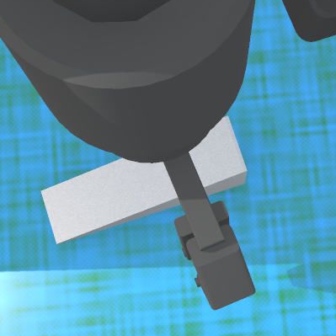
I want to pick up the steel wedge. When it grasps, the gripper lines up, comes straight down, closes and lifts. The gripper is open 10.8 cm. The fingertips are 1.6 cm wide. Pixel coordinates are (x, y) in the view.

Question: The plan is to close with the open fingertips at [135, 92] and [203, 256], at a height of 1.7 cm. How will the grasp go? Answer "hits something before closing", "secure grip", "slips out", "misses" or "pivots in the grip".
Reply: secure grip
